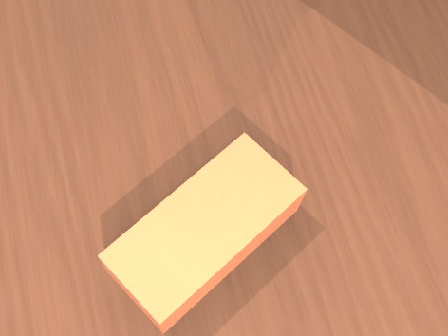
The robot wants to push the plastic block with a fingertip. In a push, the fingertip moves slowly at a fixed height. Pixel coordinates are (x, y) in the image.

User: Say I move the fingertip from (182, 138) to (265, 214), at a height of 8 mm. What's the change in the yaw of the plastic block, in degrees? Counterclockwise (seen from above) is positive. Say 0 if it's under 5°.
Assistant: -46
